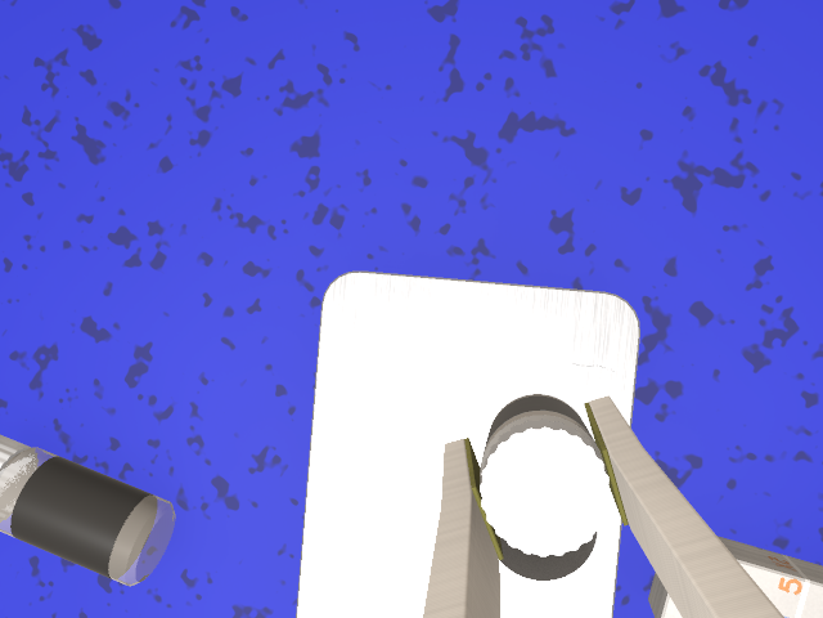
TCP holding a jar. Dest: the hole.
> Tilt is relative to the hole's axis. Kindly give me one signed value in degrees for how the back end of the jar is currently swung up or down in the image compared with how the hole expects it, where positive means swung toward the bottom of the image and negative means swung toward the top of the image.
-2°
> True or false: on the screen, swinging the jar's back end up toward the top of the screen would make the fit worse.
True
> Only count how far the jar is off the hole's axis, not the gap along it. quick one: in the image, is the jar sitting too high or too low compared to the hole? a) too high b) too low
a
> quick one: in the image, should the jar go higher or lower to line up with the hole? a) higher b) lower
b
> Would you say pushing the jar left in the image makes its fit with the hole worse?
Yes
